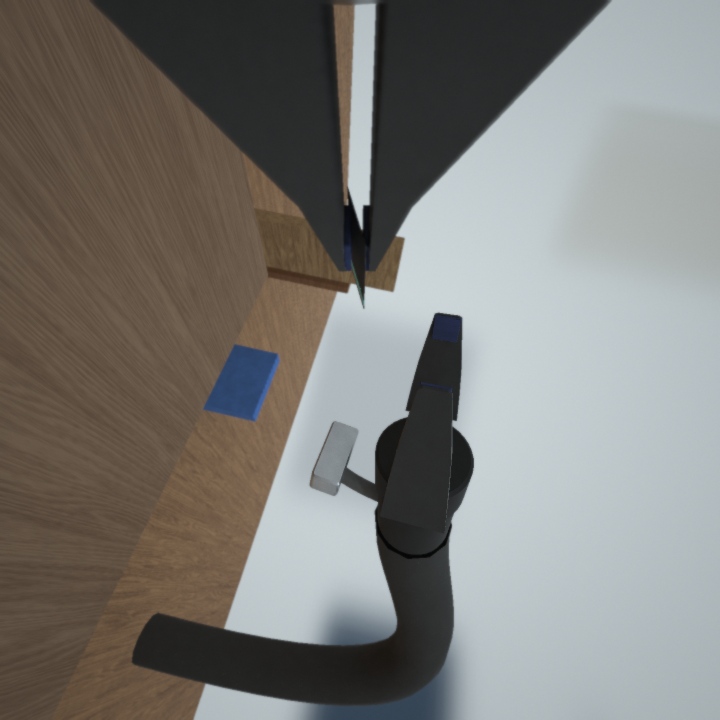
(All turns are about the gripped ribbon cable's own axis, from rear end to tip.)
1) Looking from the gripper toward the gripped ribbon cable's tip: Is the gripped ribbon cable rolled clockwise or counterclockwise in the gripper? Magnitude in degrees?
counterclockwise, 16°

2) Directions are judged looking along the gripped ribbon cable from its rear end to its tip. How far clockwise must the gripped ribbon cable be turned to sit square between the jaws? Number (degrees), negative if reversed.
16

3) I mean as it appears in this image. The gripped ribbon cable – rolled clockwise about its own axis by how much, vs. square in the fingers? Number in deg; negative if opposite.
-16
